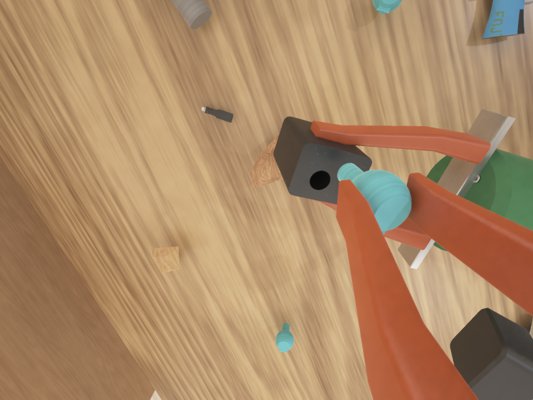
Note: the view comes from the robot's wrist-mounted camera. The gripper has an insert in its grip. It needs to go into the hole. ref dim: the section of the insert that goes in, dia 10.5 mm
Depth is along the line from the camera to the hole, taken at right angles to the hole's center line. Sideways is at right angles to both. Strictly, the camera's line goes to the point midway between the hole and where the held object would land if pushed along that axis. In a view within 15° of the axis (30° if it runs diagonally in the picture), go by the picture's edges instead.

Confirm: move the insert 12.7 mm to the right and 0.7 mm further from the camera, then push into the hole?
Not yet. That move goes the wrong way. Swing the insert's back end 5 deg to the left and 8 deg nearer to the camera, pivoting on its tip. Move the insert 12.7 mm to the left and 0.7 mm further from the camera. Then push it straight in.
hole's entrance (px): (320,180)
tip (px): (346,172)
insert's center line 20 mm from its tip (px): (369,193)
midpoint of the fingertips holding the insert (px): (377,196)
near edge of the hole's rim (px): (314,173)
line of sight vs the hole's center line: 31 deg
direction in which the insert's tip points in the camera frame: [-0.28, -0.52, 0.81]
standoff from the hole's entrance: 10.1 mm
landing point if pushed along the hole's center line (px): (339,164)
